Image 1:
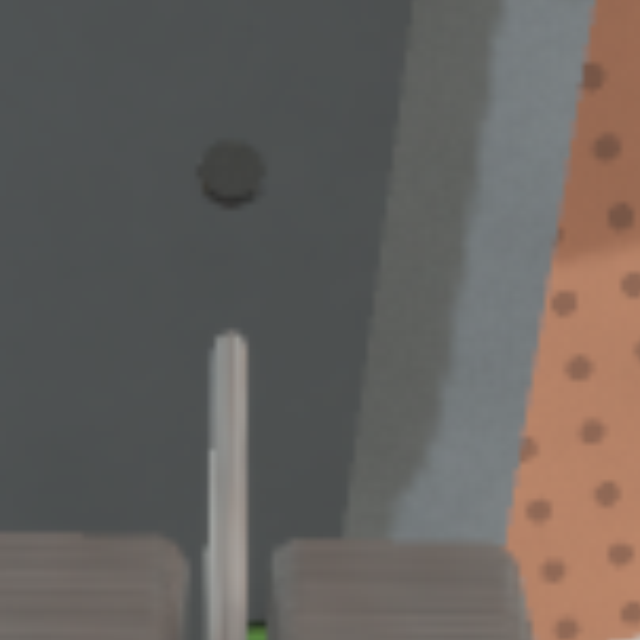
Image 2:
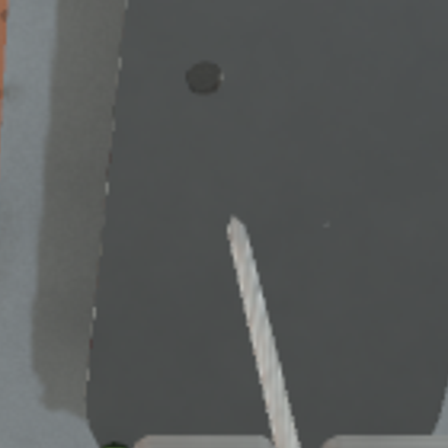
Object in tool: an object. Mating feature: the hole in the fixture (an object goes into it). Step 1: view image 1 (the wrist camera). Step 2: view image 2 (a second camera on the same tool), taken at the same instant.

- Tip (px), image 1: [230, 332]
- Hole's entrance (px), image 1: [231, 174]
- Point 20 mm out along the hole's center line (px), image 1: [230, 264]
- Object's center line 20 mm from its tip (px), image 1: [228, 461]
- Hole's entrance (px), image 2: [204, 79]
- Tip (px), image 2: [233, 216]
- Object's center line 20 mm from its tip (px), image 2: [257, 316]
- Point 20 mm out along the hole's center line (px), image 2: [219, 143]
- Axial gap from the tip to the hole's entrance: 36.1 mm
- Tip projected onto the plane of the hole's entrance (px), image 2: [203, 87]
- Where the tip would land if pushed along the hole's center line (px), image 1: [233, 158]
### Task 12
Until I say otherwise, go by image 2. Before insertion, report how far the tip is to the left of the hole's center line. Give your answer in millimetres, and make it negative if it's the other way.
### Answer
0.4
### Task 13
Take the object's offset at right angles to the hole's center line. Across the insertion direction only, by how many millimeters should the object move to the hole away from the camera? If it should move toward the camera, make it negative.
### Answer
-1.1 mm
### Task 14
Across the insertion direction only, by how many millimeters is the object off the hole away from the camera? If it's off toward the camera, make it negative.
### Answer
+1.1 mm
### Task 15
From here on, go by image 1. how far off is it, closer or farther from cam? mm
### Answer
closer, 1.2 mm
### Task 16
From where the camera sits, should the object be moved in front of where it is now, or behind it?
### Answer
behind
